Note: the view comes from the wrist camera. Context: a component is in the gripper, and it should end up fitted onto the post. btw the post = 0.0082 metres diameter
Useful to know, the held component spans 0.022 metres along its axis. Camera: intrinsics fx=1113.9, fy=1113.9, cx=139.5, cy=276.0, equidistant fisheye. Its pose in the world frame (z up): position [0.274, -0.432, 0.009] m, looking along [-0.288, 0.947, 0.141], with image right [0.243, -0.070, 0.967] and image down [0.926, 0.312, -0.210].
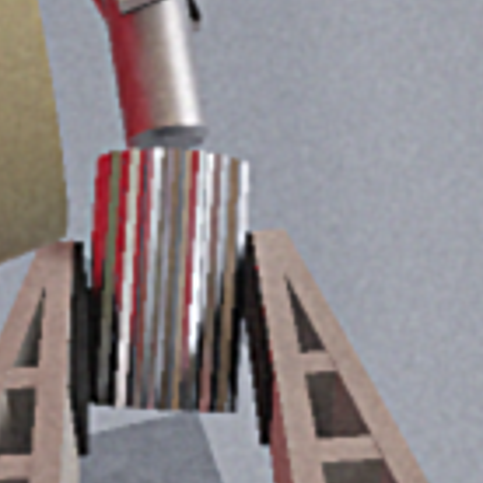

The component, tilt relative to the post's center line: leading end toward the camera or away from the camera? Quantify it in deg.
toward, 4°
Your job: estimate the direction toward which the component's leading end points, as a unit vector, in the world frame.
[-0.93, -0.24, 0.28]
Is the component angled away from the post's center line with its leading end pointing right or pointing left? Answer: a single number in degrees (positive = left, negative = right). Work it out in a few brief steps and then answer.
Leading end at (173, 163)
20 mm back along its center line: (161, 380)
If it were straight, that would be at (209, 377)
The difference has a component of 47.6 px left
At about 11.05 px/mm, that's 47.6 / 11.05 = 4.3 mm
Its back end leans asin(4.3 / 20) = 12° that way, so its leading end points right
Answer: -12
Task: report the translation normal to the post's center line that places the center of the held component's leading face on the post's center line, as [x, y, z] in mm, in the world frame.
[-0.3, 2.4, 0.3]
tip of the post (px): (169, 145)
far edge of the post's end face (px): (170, 154)
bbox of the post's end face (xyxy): [135, 135, 203, 155]
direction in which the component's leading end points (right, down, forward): [0.06, -1.00, 0.08]
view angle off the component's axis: 80°
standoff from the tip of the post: 2.4 mm
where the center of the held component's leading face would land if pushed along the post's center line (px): (169, 138)
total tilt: 13°
